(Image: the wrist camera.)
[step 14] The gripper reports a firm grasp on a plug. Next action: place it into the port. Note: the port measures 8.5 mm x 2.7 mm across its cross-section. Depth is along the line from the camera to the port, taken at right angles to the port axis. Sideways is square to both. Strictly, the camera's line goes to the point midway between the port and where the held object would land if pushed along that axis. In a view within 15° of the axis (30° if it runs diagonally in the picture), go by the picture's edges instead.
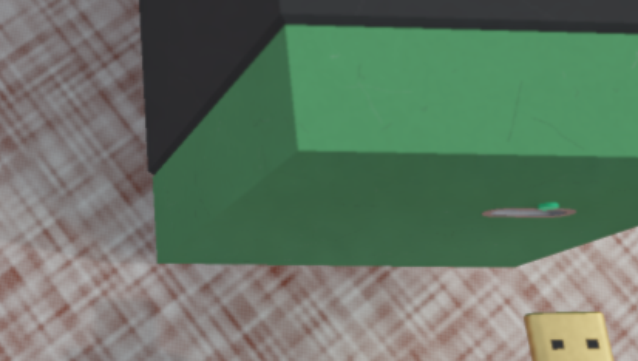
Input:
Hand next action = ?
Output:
Twist the plug 4 degrees clockwise, as seen from its rear end. Move the plug 1.6 mm left and 2.6 mm to the far side. Then guide it straight in.
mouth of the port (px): (528, 212)
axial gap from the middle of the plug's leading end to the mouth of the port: 11.3 mm
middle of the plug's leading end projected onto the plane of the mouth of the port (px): (543, 206)
